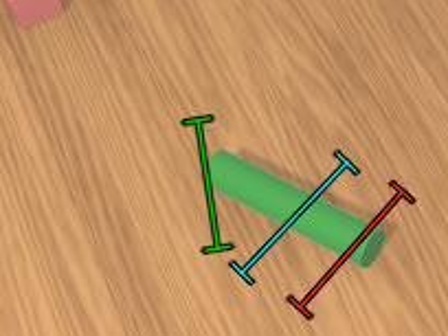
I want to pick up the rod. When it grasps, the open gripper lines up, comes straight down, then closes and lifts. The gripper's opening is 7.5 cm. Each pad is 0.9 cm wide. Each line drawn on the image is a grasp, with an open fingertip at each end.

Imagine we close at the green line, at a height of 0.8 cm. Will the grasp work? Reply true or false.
false
